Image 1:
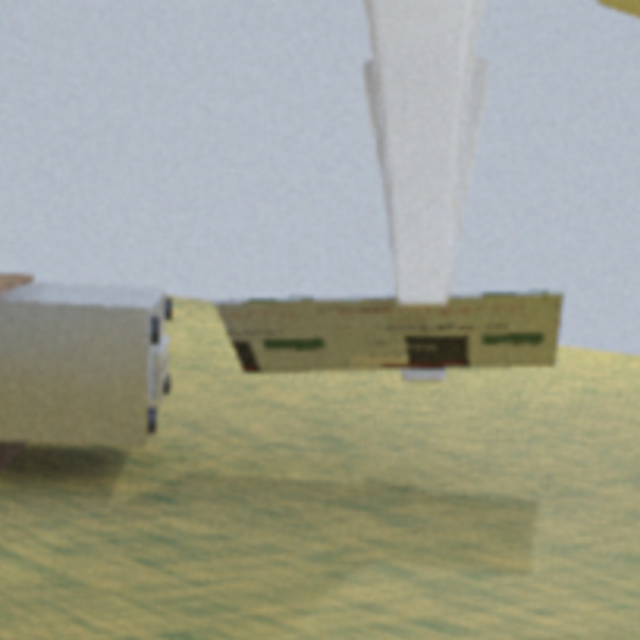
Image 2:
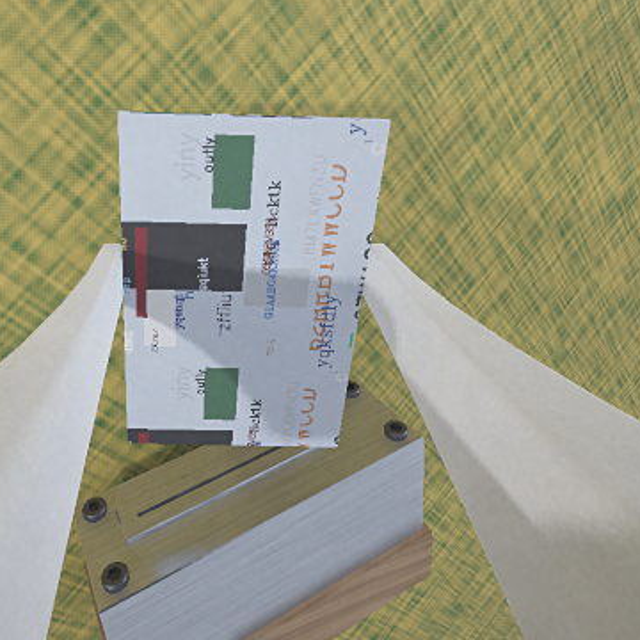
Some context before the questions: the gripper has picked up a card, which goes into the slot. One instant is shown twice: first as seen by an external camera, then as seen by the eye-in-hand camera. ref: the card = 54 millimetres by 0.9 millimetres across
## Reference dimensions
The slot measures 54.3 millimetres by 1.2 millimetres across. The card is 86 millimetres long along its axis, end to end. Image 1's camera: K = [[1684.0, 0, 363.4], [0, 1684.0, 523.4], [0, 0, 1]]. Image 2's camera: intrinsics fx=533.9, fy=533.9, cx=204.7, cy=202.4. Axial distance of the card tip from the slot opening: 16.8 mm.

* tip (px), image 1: (229, 338)
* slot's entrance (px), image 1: (163, 365)
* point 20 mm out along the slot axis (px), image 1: (240, 368)
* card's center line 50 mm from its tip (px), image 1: (420, 334)
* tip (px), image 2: (232, 444)
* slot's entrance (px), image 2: (228, 471)
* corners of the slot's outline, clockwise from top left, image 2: (140, 511), (304, 432), (307, 434), (142, 515)
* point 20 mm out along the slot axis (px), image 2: (220, 415)
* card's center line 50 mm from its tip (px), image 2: (244, 274)
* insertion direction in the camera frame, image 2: [0.13, 0.93, 0.35]
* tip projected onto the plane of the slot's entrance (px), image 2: (239, 492)
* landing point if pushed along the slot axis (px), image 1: (164, 335)
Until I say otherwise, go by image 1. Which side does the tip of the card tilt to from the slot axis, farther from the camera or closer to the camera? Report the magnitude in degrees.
farther, 8.4 degrees
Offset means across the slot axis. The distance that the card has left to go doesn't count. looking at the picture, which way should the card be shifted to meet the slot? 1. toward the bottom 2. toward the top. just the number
1
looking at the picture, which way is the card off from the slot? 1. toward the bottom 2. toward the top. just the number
2
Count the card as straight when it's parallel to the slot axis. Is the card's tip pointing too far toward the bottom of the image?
Yes
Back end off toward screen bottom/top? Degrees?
Toward screen top, 4.1°
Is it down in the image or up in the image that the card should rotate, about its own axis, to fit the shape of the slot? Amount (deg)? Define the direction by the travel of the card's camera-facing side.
down, 24.2 degrees
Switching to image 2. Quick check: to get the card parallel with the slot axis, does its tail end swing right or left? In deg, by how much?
left, 9.2 degrees
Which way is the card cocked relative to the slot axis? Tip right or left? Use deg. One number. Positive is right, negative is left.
-9.2
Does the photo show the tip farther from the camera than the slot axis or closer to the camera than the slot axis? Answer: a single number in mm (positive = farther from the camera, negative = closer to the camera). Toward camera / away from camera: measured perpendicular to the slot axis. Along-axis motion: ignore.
-7.4
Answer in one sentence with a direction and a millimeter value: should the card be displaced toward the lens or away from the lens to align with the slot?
It should be displaced 7.4 mm away from the lens.
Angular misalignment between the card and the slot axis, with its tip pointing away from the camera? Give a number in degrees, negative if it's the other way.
1.7
